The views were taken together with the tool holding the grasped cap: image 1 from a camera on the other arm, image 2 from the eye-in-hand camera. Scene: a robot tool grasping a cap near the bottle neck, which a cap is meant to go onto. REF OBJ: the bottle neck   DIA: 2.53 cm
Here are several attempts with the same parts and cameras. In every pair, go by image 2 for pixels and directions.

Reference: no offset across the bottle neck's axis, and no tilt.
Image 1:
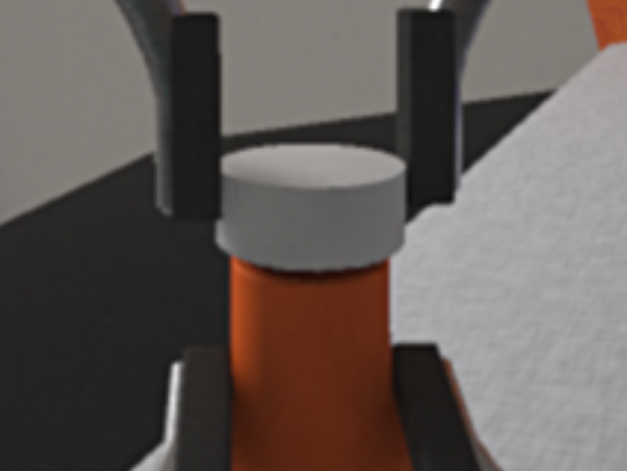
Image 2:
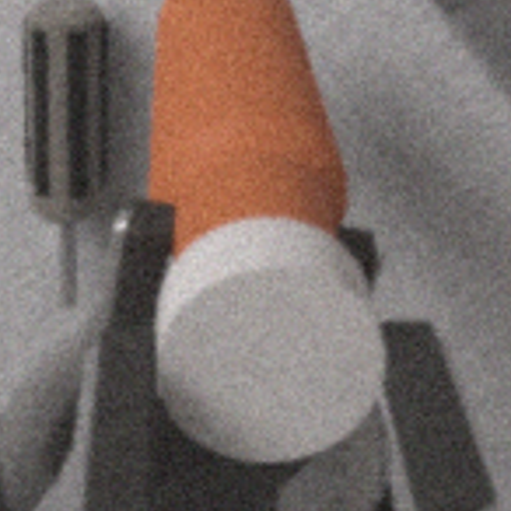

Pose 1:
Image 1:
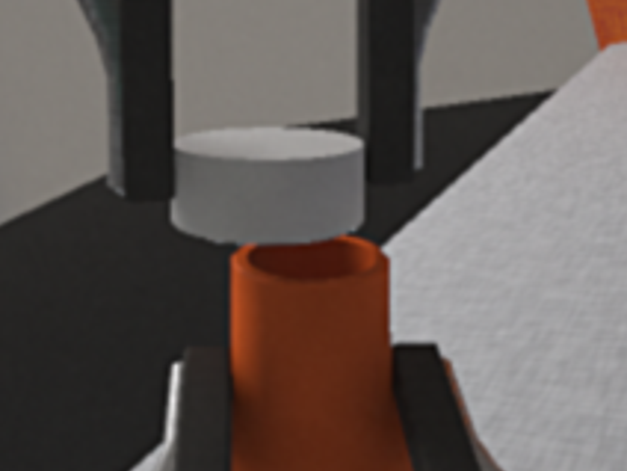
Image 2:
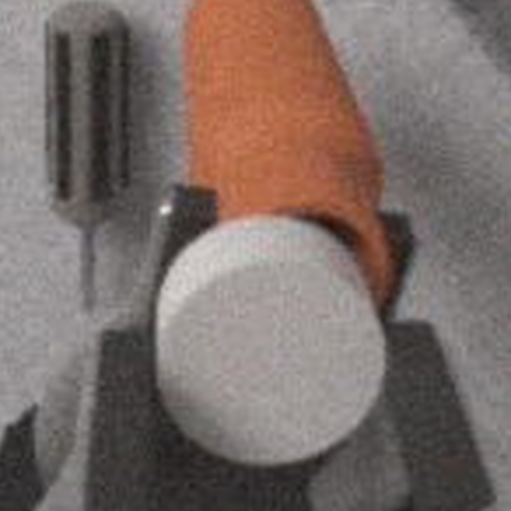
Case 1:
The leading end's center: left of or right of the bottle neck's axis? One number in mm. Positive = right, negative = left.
-7.3
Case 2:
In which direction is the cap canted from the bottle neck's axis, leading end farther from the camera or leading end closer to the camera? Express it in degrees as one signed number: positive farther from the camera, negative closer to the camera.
2

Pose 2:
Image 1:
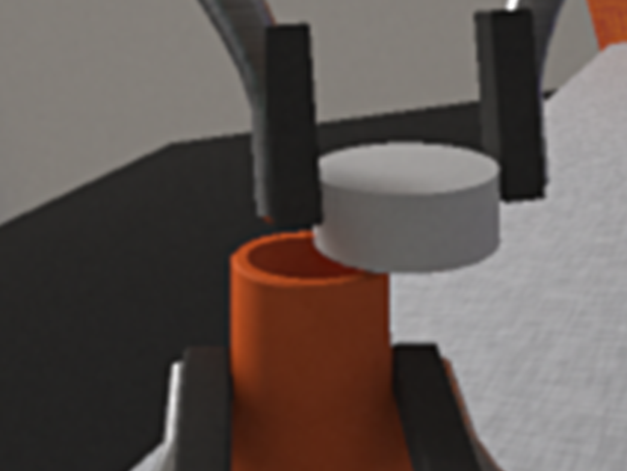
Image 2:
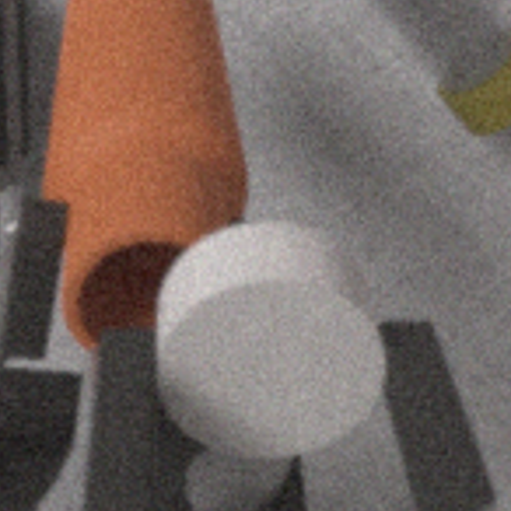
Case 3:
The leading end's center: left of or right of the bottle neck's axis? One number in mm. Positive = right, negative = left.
15.8
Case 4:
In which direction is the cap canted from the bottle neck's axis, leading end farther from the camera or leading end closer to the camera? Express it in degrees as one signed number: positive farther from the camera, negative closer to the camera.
-1
